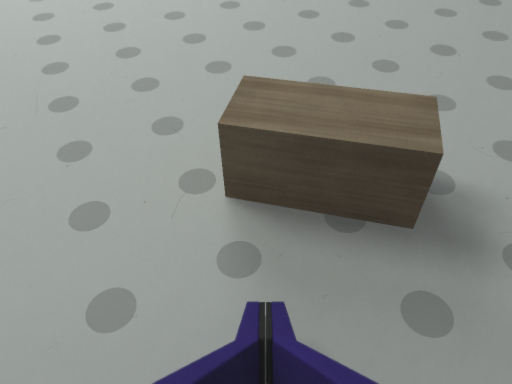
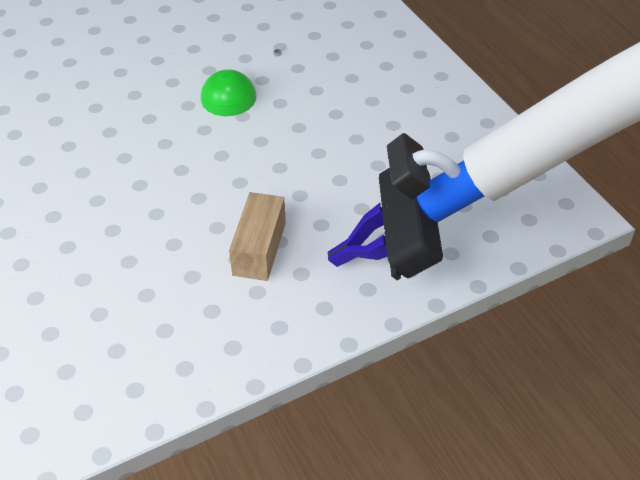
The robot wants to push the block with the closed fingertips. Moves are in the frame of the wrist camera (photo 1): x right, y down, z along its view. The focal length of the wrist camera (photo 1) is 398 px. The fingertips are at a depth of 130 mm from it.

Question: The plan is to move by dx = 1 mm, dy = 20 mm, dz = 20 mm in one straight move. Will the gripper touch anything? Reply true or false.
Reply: true

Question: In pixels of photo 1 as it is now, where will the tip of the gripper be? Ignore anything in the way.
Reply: (265, 359)
